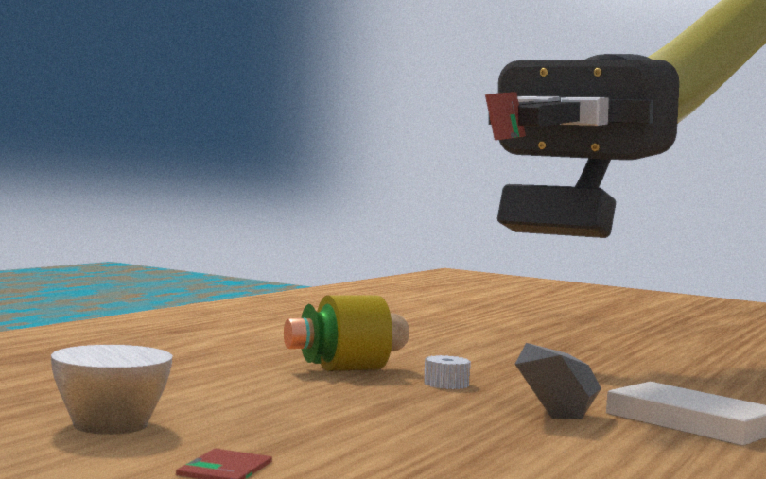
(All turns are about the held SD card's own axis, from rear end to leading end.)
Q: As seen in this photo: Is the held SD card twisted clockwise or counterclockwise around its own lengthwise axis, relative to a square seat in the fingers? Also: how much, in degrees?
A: 14° counterclockwise
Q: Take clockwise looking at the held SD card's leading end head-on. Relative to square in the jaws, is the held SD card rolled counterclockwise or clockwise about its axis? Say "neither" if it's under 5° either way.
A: counterclockwise
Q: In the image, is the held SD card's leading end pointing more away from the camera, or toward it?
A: toward
